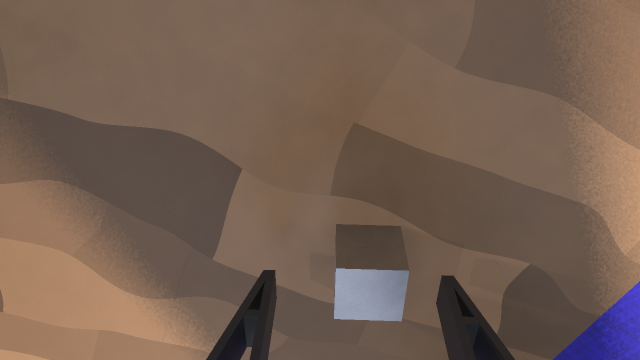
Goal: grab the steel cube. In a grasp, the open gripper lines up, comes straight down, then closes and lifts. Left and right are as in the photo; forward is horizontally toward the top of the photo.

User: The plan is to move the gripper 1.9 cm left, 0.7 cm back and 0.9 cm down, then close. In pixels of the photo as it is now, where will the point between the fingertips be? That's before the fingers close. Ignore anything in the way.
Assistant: [303, 282]

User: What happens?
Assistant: A finger hits the steel cube on the way in.

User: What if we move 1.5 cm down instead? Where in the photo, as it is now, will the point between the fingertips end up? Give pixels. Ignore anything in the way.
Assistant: [355, 256]
